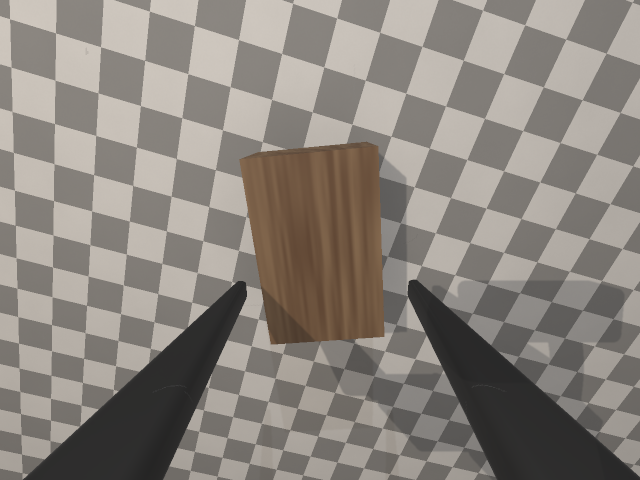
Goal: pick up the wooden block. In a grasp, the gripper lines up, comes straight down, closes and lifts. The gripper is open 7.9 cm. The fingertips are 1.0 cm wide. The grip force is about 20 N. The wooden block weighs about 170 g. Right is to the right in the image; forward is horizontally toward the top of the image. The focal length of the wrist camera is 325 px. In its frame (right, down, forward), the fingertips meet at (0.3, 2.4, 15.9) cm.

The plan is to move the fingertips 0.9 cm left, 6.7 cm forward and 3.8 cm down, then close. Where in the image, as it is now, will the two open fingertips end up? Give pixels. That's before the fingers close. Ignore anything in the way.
(236, 142) and (384, 140)

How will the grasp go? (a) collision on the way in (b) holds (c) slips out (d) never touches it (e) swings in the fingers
c

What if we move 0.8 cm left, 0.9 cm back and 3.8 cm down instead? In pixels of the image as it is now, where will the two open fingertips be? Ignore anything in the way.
(248, 272) and (378, 271)

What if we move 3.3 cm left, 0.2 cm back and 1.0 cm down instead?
(188, 283) and (339, 282)

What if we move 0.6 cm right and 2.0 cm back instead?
(261, 324) and (416, 323)

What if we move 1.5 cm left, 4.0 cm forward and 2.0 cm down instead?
(219, 199) and (375, 198)
